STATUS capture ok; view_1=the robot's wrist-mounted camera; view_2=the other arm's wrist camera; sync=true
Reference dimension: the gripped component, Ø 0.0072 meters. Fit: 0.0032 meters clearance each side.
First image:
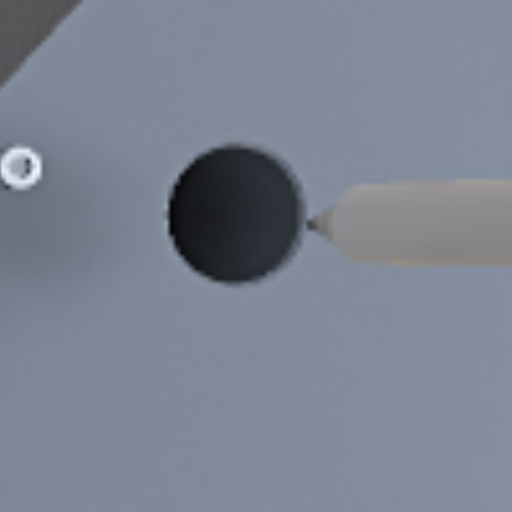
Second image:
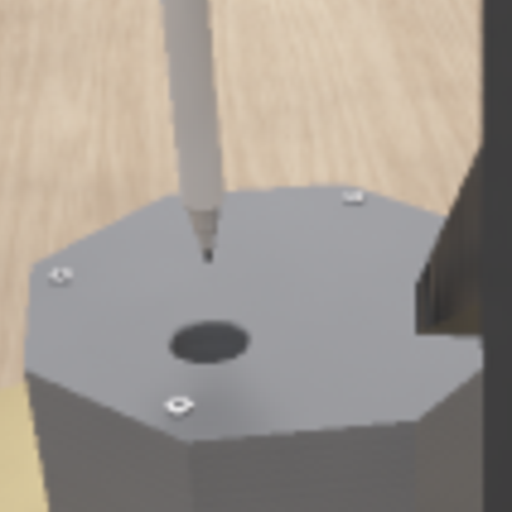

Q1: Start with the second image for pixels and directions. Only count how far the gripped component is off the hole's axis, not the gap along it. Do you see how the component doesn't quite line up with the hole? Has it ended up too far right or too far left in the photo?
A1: It's ended up too far right.
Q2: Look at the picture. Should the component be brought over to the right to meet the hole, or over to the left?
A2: left
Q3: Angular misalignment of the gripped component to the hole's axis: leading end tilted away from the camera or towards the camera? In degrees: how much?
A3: 0°
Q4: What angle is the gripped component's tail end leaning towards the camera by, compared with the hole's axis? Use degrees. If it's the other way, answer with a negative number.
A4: 0
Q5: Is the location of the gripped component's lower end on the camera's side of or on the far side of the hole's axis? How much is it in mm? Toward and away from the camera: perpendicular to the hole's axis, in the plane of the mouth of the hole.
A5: 0 mm
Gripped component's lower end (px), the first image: [310, 224]
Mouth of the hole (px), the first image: [237, 214]
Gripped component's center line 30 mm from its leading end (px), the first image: [471, 223]
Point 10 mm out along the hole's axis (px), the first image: [281, 214]
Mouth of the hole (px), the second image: [209, 341]
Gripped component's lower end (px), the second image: [208, 262]
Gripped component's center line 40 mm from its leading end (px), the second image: [187, 33]
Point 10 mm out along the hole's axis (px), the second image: [205, 291]
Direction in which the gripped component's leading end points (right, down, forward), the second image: [-0.02, 0.82, 0.58]
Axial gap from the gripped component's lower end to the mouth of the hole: 15 mm
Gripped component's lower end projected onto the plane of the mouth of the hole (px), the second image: [215, 339]
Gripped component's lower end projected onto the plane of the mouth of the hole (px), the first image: [242, 224]
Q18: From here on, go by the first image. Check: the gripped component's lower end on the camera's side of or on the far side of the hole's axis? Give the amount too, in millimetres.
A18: Far side, 1 mm
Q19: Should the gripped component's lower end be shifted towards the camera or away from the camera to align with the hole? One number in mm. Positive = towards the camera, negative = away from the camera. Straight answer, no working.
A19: 1
